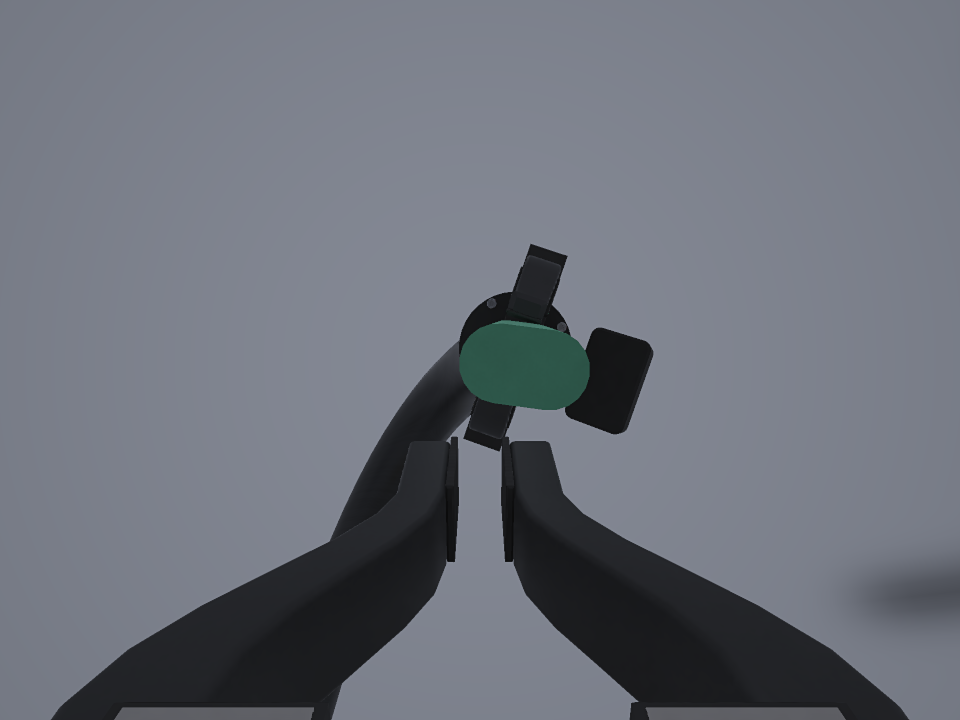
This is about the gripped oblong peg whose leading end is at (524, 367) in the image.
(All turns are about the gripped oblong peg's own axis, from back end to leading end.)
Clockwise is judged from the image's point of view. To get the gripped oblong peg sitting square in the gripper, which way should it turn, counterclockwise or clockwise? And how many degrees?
11° clockwise
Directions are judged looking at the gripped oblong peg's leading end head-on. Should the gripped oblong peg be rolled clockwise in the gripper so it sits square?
Yes
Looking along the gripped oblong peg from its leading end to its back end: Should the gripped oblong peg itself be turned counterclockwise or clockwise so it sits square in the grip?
Clockwise
